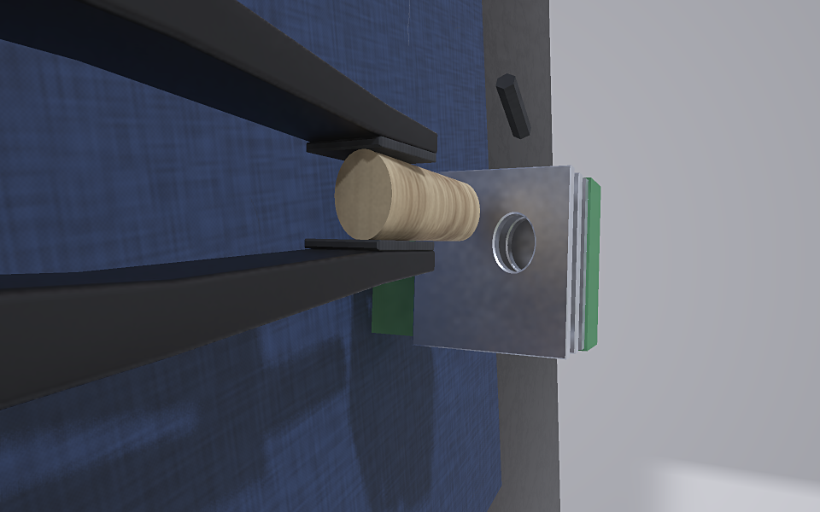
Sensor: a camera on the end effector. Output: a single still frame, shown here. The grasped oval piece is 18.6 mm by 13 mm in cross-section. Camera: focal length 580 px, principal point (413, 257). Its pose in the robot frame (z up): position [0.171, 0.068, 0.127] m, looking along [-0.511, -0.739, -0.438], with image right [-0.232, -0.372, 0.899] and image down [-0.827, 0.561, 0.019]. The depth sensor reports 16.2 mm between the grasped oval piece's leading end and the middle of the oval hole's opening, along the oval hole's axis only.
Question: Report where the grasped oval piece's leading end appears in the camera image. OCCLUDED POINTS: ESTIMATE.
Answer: (460, 211)
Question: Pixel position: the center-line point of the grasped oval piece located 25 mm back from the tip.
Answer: (434, 207)
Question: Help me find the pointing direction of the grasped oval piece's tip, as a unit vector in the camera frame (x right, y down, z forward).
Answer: [0.35, -0.03, 0.93]
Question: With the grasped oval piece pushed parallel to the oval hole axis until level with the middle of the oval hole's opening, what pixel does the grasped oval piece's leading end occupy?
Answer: (477, 216)
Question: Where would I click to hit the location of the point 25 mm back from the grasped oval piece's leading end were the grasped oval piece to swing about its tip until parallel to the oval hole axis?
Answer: (427, 202)
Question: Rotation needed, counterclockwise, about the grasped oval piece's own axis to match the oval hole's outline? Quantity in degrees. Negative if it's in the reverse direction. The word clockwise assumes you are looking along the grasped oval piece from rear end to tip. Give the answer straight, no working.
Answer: 1
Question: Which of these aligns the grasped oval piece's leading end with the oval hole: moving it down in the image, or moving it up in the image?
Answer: Down
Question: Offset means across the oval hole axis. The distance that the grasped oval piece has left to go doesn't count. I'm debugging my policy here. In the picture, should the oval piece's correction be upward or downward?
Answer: Downward
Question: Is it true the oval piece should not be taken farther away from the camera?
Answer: Yes
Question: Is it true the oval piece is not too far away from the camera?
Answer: No
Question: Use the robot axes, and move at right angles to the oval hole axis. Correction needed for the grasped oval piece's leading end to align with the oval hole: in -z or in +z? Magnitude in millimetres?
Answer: +z, 13.1 mm
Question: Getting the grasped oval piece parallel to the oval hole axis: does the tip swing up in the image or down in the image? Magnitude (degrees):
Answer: Down, 2°
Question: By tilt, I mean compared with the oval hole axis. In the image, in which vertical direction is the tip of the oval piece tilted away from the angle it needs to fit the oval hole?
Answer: Up
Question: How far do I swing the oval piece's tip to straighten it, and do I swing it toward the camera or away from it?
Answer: 6°, toward the camera
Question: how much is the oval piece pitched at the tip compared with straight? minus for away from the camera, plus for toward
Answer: -6°
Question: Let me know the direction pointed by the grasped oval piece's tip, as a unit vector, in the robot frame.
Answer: [-0.54, -0.84, -0.09]
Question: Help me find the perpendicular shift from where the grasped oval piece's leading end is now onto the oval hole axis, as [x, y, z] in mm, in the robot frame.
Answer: [-7.2, 5.2, 13.1]
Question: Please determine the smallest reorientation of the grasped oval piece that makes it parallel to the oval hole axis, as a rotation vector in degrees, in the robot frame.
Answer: [-4, 3, -3]
